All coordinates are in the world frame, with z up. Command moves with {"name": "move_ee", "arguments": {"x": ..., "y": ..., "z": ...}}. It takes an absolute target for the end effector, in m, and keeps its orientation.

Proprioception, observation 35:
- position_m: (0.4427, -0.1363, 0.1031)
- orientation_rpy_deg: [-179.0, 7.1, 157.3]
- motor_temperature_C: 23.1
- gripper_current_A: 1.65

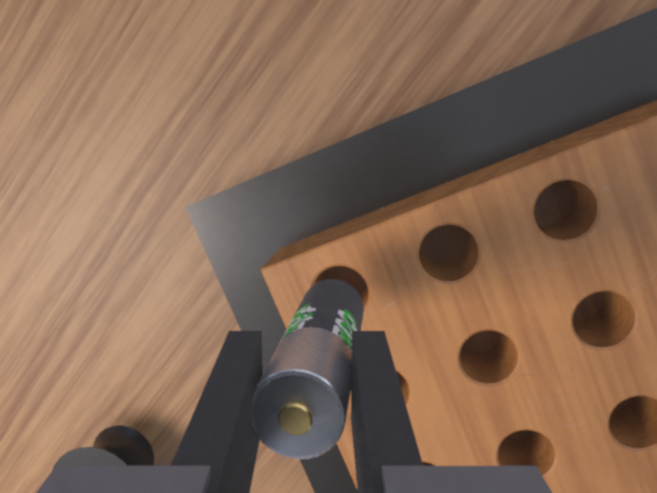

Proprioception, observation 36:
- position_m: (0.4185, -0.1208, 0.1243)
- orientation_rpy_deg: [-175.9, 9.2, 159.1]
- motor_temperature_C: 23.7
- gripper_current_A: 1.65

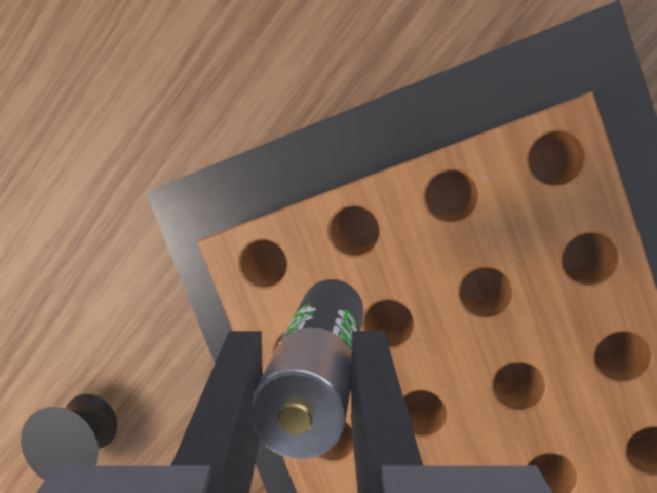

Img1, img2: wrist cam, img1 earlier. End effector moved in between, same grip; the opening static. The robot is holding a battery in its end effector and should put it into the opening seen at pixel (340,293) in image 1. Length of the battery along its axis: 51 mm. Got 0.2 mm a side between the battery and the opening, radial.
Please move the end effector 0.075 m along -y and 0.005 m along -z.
{"name": "move_ee", "arguments": {"x": 0.4185, "y": -0.1958, "z": 0.1193}}

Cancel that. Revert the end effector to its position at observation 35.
{"name": "move_ee", "arguments": {"x": 0.4427, "y": -0.1363, "z": 0.1031}}
